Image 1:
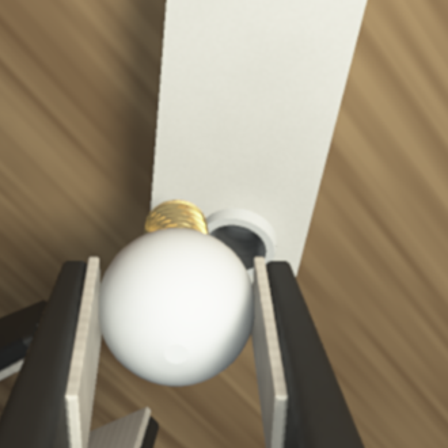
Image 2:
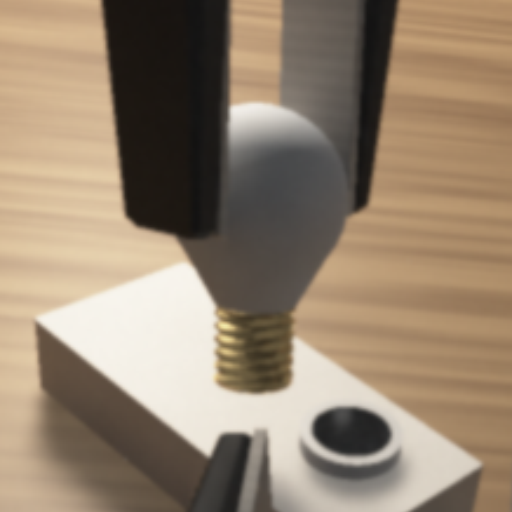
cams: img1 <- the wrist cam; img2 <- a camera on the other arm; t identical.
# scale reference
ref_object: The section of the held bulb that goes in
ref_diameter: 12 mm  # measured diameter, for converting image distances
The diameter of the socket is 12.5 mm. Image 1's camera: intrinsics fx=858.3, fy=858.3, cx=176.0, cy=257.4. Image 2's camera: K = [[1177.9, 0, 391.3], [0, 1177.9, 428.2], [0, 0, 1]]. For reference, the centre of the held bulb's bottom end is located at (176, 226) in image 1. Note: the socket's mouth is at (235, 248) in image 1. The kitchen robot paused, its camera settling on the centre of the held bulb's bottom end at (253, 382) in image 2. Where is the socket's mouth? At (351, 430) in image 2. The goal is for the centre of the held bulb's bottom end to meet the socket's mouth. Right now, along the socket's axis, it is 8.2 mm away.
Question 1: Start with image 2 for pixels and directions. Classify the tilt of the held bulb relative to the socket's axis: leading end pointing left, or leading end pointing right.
Right
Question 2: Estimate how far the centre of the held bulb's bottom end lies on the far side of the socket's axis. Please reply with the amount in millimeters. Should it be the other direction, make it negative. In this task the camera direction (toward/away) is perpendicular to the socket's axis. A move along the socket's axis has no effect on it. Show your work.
Image 2: leading end at (253, 382), socket at (351, 430)
Image 1: leading end at (176, 226), socket at (235, 248)
Let g be the gap along the axis, d the offset away from image 2's camera, and s the offset to the right in image 2
s ≈ -15.2 mm
In image 2 it looks 5.4 mm out along the axis: 0.78 g + 0.62 d + 0.03 s = 5.4
In image 1 it looks -1.3 mm out along the axis: 0.69 g - 0.53 d + 0.49 s = -1.3
Solving: g = 8.2 mm, d = -0.9 mm
=> -0.9
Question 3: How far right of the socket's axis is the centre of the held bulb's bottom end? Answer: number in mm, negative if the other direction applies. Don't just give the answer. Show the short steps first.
Leading end at (253, 382), socket at (351, 430)
Gap along the axis ≈ 8.2 mm
Pushed straight in, it lands at (251, 425)
Its miss has a component of 100.5 px left
Scale that way ≈ 6.6 px/mm
Offset = 100.5 / 6.6 = 15.2 mm
=> -15.2
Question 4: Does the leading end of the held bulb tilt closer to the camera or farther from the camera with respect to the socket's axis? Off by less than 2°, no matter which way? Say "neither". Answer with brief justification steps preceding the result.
If it were straight, the held bulb would be seen about 54° from end-on
It's seen about 72° from end-on
Its rear end leans 72 - 54 = 18° farther from the camera, so its leading end points closer to the camera
=> Closer
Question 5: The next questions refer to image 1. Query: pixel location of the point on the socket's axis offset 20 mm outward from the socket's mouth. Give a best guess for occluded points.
(217, 320)
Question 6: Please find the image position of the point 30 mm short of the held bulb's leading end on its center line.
(176, 317)
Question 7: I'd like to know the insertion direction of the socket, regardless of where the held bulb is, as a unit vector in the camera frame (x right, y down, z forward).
[0.22, -0.68, 0.70]
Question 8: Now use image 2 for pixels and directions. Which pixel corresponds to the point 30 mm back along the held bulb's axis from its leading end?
(258, 176)
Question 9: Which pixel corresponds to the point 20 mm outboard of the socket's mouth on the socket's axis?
(364, 321)
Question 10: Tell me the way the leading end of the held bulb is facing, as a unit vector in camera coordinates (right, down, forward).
[-0.06, 0.94, 0.34]
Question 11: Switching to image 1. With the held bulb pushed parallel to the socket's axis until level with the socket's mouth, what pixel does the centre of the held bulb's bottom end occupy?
(185, 198)
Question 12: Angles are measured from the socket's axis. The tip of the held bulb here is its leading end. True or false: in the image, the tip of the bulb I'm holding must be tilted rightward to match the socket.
True
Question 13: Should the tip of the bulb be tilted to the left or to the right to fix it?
The tip should be tilted to the right.
